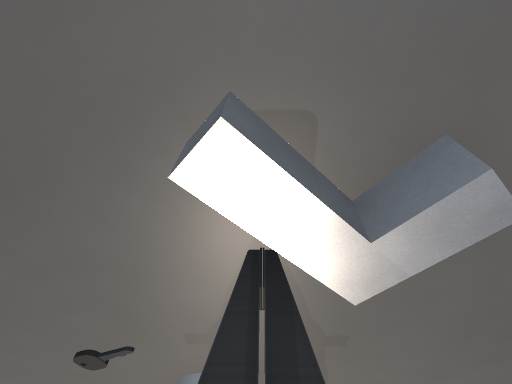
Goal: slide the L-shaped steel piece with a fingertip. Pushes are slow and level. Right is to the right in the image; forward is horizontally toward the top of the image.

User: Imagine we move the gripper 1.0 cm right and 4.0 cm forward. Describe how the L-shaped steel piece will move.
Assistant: It slides, and turns clockwise by about 25° (seen from above).
